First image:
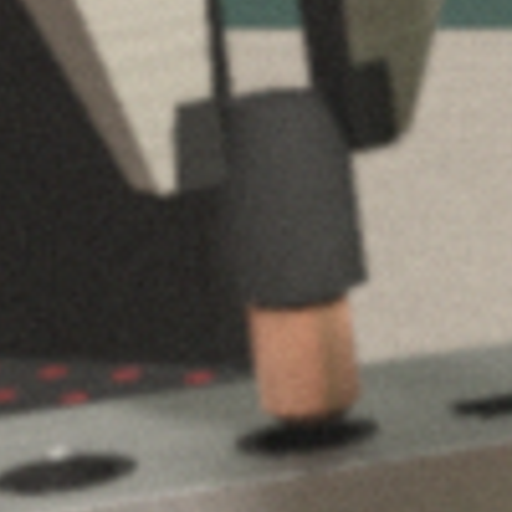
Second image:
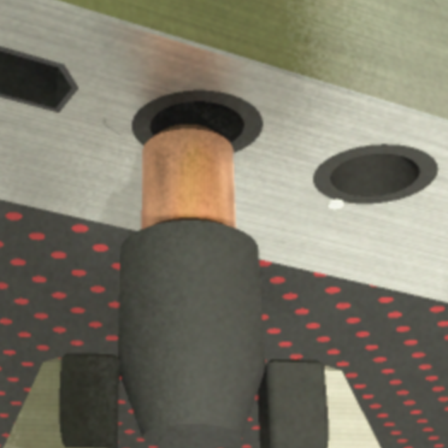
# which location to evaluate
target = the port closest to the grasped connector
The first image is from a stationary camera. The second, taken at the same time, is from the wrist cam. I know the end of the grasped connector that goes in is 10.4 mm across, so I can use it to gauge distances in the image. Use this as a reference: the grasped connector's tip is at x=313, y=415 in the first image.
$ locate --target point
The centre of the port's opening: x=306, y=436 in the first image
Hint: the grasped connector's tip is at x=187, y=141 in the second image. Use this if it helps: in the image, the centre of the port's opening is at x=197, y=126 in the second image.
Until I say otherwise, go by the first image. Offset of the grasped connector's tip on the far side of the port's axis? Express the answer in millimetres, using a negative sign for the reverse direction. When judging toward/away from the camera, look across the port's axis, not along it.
+1
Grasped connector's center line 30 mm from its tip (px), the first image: x=275, y=135
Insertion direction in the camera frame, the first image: [0.08, 0.95, 0.29]
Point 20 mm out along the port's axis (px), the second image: x=200, y=286
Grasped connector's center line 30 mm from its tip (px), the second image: x=191, y=396
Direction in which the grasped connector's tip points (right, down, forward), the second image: [0.02, -0.85, 0.52]
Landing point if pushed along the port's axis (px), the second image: x=187, y=126
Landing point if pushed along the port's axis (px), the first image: x=316, y=433
